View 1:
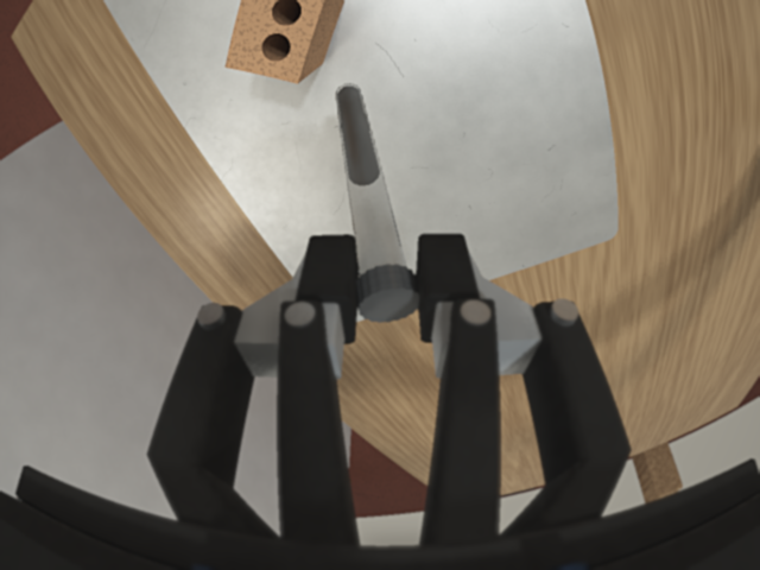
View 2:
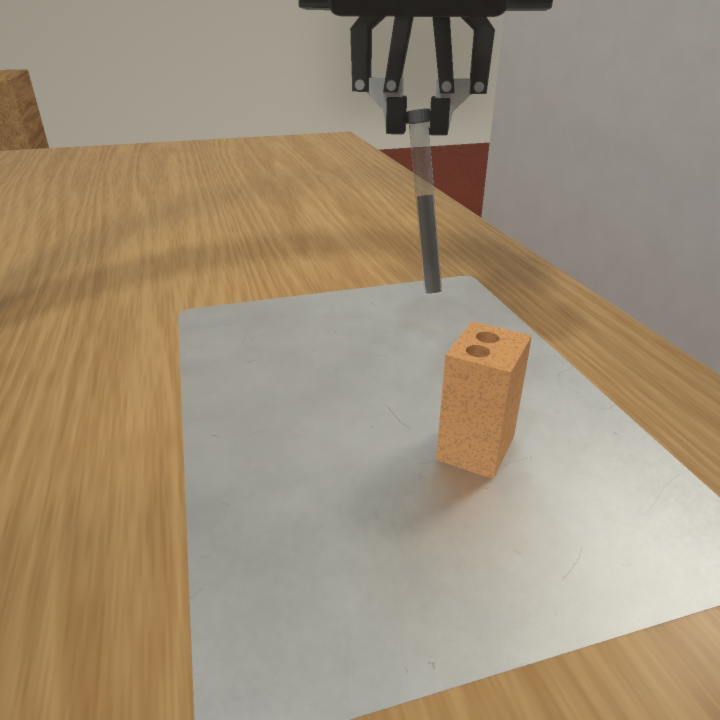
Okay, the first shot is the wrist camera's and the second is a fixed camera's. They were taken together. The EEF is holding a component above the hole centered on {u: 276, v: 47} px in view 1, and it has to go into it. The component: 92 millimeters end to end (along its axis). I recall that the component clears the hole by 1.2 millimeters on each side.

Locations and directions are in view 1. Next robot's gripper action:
Tilt the component's rear end 9.0° left and 13.3° up in the image, pivoting on its tip. Move the component 30.0 mm left and 19.3 mm up in the image. Then slide it straight in.
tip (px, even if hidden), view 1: (348, 93)
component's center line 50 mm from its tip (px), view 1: (363, 172)
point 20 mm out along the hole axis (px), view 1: (261, 52)
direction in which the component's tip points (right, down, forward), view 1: [-0.15, -0.81, 0.56]
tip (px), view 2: (433, 291)
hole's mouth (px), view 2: (487, 337)
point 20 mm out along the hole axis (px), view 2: (492, 302)
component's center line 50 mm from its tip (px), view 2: (425, 196)
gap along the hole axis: 15.3 mm
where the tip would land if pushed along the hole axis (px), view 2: (431, 316)
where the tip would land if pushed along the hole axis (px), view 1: (351, 86)
